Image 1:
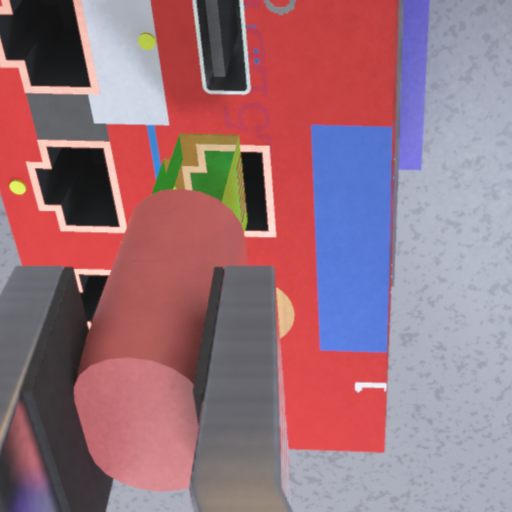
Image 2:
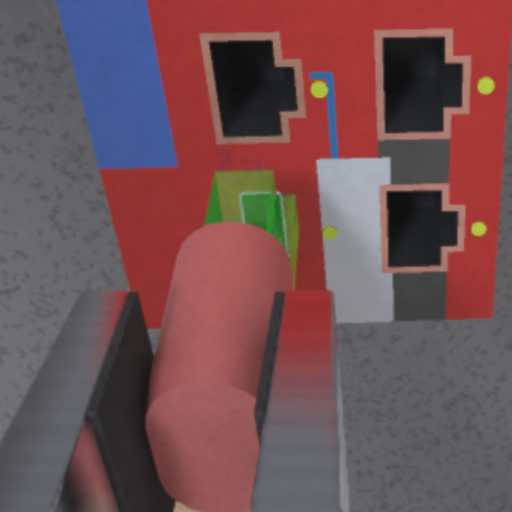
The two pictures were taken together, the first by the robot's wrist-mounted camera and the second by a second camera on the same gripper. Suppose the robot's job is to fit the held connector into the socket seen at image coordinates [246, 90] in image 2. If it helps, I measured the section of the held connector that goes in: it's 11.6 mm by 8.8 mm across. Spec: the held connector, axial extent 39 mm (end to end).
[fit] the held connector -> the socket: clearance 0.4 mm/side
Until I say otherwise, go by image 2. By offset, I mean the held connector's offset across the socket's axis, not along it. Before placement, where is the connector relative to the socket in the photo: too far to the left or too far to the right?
It's too far to the right.

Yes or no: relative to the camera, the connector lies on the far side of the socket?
Yes

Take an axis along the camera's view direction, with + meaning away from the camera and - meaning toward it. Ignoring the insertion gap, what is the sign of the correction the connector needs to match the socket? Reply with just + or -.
-
